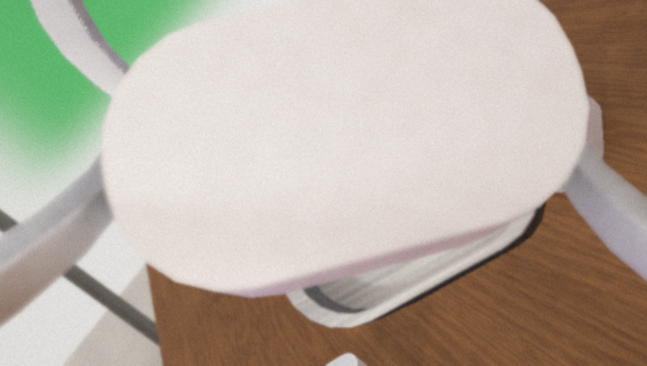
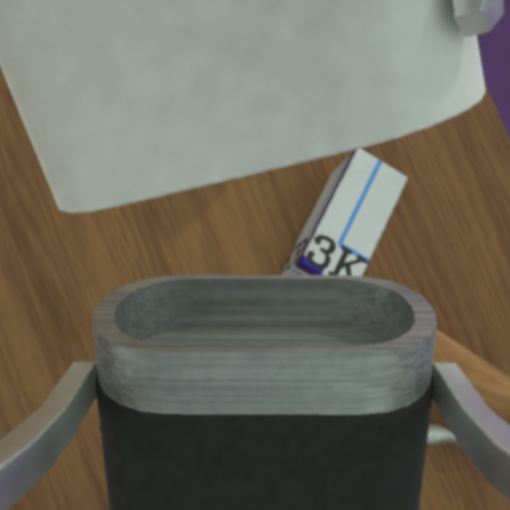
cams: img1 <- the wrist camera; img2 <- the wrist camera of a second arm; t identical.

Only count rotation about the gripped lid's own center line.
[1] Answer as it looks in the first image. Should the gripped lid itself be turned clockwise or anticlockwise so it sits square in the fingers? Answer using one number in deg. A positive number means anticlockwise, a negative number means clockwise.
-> -14
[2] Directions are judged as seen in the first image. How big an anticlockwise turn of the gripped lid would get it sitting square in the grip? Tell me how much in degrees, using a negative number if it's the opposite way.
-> -14
